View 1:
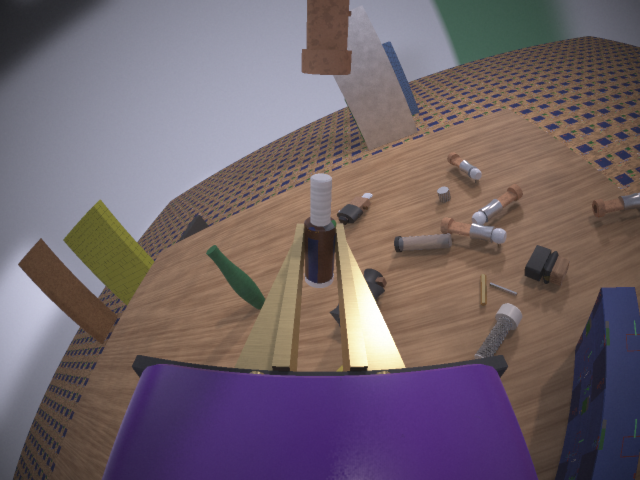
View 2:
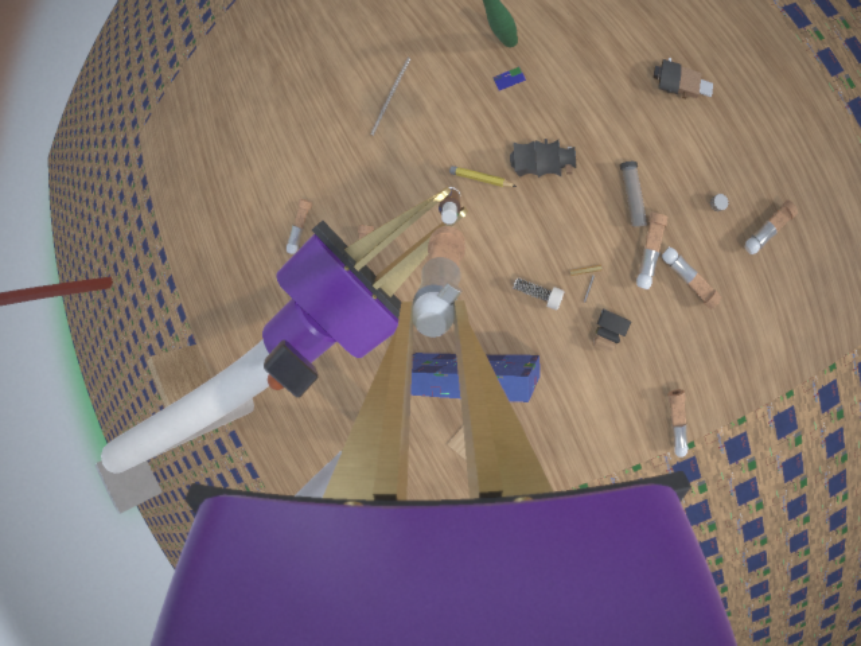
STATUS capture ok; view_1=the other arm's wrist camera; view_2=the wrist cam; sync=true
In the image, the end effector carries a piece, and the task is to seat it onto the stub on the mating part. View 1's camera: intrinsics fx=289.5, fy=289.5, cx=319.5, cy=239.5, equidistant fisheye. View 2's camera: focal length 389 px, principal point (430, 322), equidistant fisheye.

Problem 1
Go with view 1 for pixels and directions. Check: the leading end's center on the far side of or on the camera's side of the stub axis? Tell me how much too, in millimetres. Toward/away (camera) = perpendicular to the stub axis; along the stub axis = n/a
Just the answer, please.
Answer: Camera's side, 0.9 mm
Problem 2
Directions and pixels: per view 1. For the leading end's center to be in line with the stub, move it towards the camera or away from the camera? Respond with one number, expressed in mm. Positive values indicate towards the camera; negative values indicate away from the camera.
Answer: -0.9
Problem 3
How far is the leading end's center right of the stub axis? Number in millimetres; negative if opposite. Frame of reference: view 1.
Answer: 1.2
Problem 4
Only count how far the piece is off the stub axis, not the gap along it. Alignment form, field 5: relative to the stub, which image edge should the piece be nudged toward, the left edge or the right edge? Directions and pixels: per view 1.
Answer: Left edge
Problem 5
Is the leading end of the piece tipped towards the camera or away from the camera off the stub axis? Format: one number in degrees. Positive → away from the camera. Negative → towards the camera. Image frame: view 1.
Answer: 4.4
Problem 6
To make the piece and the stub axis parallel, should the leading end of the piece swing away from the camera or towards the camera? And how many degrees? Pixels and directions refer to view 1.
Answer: Towards, 4.4 degrees
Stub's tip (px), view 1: (321, 176)
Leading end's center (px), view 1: (326, 72)
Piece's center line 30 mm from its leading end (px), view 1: (328, 7)
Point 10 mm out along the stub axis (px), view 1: (321, 157)
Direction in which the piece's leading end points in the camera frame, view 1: [-0.03, 0.78, 0.62]
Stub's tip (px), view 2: (449, 217)
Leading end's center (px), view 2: (447, 242)
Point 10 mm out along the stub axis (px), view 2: (448, 221)
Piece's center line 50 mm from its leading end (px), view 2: (439, 282)
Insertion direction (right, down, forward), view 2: [0.06, -0.52, 0.85]
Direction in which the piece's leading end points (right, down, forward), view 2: [0.12, -0.56, 0.82]
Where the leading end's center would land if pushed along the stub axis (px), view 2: (449, 219)
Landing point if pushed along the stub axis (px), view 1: (323, 177)
